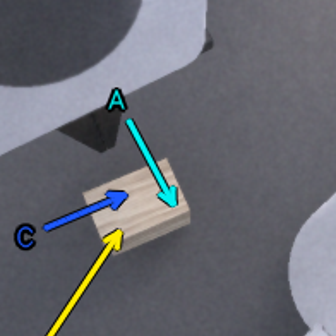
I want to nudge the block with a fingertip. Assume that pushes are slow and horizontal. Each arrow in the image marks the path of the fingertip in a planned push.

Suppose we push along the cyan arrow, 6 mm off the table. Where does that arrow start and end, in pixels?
From (129, 121) to (173, 203)

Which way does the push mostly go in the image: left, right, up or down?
down

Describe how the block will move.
It slides, and turns clockwise by about 35° (seen from above).
